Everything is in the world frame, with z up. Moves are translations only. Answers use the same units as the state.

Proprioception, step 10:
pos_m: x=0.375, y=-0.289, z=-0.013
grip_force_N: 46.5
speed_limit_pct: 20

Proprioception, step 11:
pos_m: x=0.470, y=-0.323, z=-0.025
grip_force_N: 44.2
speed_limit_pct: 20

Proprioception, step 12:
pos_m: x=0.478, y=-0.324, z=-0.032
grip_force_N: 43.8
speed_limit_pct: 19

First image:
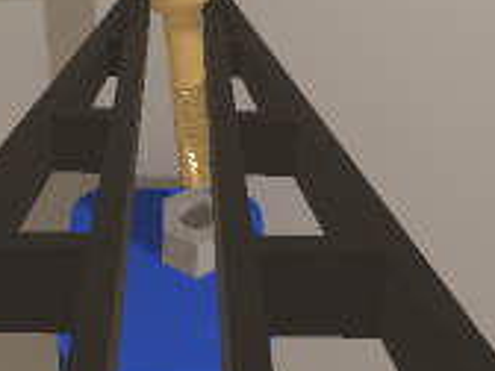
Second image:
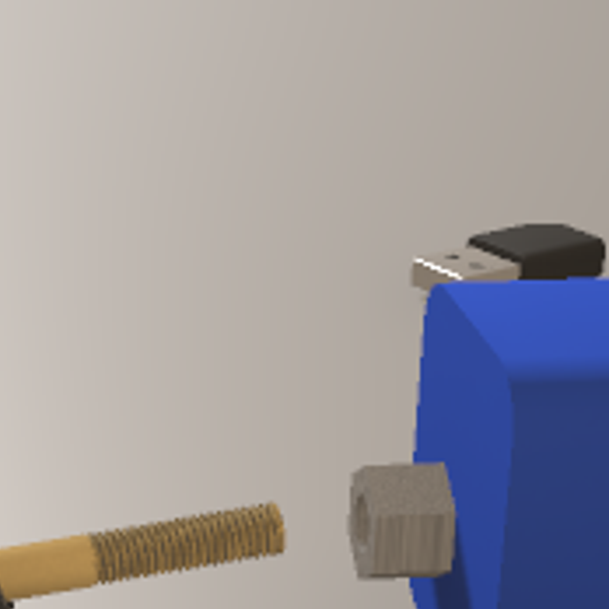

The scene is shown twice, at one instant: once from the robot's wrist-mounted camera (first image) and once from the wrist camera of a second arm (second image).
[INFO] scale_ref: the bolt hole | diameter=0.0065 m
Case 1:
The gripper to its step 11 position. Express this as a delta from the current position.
x=-0.008, y=0.001, z=0.007
